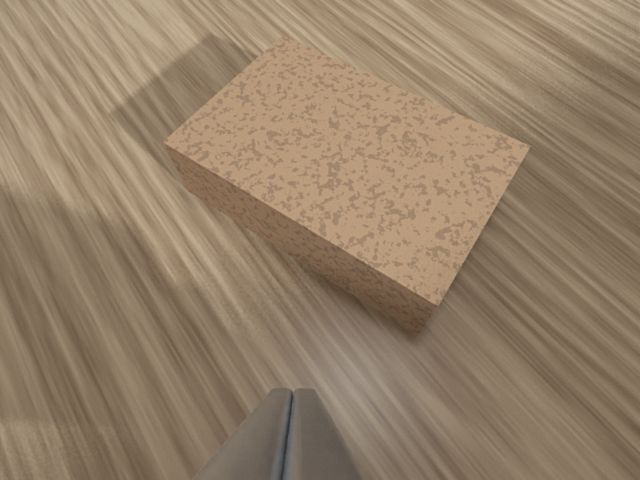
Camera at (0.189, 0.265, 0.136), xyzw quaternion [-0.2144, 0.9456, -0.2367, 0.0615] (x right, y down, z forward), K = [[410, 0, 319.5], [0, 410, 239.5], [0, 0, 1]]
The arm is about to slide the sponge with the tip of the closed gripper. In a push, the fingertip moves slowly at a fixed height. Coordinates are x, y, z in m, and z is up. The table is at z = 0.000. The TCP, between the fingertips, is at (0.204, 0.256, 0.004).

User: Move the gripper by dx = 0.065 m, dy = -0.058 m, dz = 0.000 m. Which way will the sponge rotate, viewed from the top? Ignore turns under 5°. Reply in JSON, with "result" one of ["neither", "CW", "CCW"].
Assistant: {"result": "CW"}

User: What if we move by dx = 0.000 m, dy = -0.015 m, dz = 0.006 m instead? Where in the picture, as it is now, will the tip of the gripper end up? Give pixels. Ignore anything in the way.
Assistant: (315, 351)

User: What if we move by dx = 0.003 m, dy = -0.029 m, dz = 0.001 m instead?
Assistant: (324, 312)
